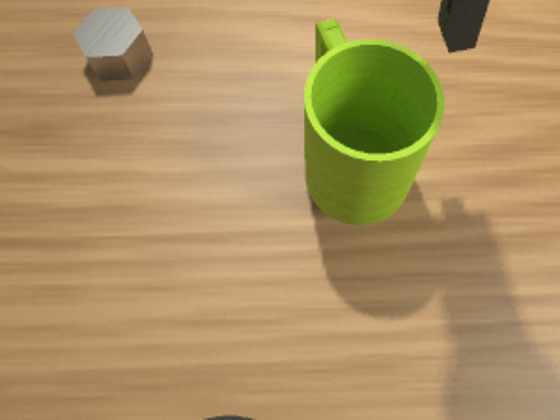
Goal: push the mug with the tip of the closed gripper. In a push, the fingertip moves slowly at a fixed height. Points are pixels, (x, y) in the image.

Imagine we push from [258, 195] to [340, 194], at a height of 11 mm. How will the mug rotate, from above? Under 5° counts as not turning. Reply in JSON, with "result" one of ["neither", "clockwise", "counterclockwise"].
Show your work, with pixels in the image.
In the image, it goes mostly right.
The center of mass is at [359, 135]. Projected to the push's height, it's at [354, 157].
The push's line passes below the center of mass.
Pushing right, below the center of mass, turns it counterclockwise.
Answer: {"result": "counterclockwise"}
